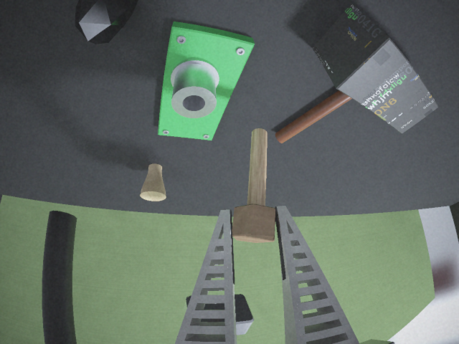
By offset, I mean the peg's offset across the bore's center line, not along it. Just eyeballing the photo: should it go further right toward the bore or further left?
It should go further left.
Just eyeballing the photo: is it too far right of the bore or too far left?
It's too far right.
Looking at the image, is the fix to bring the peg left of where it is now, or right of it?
The fix is to bring it left.
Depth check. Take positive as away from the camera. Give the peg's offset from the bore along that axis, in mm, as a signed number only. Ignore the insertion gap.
+24
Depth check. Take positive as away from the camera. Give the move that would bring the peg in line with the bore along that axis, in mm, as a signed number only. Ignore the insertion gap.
-24
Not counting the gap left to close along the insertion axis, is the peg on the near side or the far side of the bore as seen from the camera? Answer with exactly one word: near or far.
far
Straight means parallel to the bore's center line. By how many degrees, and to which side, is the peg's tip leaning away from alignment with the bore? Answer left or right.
10.1 degrees, right
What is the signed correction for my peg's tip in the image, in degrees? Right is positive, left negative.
-10.1°
